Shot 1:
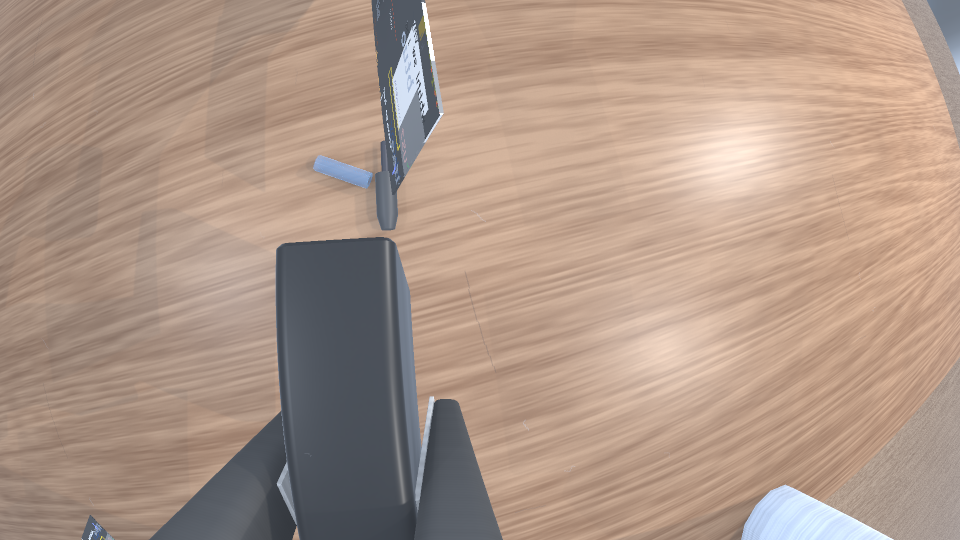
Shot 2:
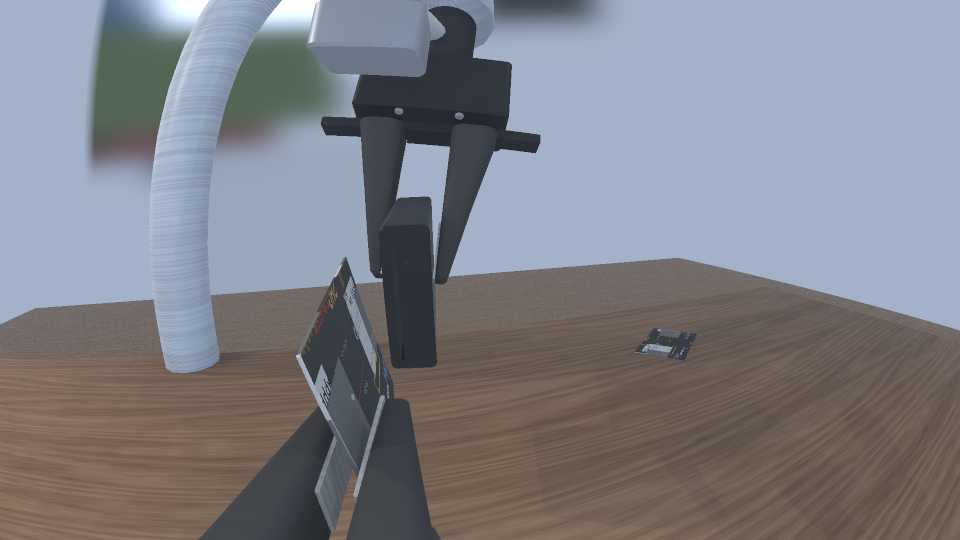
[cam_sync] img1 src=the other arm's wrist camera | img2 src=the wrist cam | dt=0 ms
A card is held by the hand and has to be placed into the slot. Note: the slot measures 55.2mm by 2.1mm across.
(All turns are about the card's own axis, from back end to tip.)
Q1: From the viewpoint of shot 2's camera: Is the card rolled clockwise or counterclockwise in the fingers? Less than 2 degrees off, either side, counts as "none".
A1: counterclockwise
